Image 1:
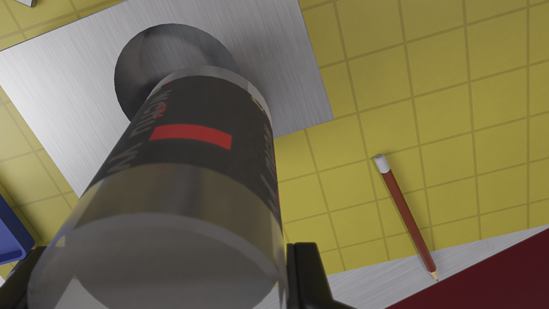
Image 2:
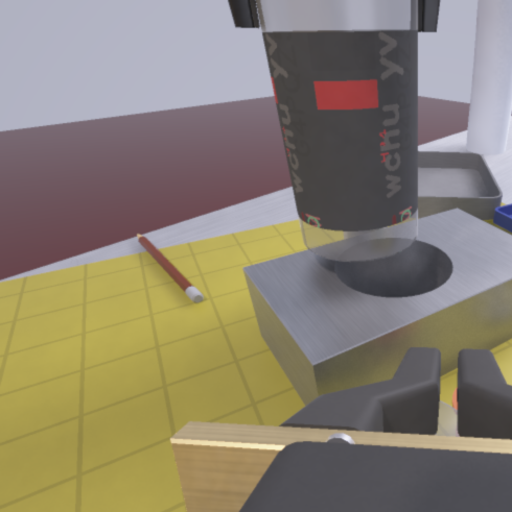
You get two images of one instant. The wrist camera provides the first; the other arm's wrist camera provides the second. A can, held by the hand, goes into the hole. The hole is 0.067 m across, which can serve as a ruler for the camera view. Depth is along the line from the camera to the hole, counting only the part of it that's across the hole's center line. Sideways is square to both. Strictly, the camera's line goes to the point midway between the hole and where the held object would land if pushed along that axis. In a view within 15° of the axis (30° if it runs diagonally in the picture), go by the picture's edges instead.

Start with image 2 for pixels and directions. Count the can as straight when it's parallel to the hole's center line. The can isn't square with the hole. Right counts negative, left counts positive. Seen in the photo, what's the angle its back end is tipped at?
2°
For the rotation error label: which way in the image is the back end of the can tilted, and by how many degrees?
Left, 2°
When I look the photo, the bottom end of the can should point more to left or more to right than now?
left
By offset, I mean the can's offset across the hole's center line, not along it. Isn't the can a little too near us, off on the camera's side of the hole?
No
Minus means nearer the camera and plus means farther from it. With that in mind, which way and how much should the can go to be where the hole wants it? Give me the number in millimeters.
-12.3 mm
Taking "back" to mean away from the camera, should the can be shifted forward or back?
forward
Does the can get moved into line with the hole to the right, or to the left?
right
